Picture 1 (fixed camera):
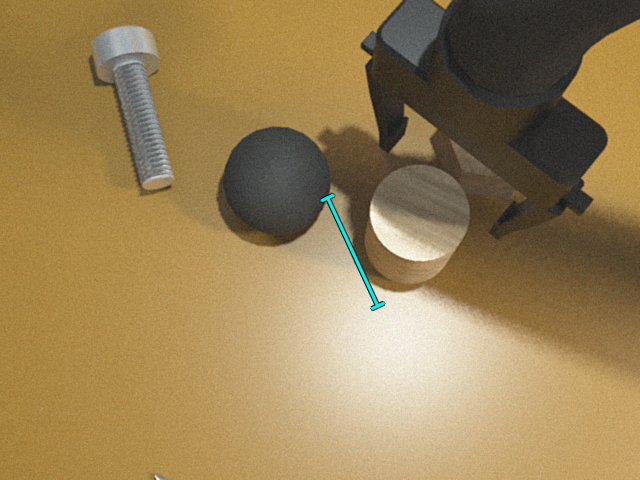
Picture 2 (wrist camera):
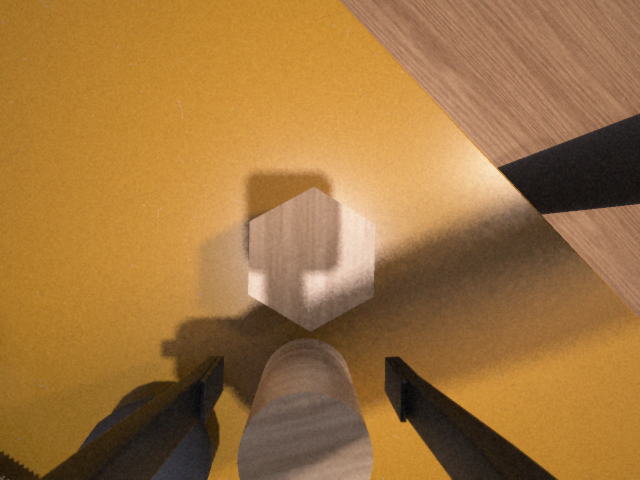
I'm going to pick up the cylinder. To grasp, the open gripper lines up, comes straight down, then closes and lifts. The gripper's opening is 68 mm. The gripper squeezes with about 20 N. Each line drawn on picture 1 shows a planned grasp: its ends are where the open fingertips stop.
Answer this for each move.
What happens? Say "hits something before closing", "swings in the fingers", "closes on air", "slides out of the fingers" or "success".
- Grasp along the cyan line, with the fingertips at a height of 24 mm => hits something before closing
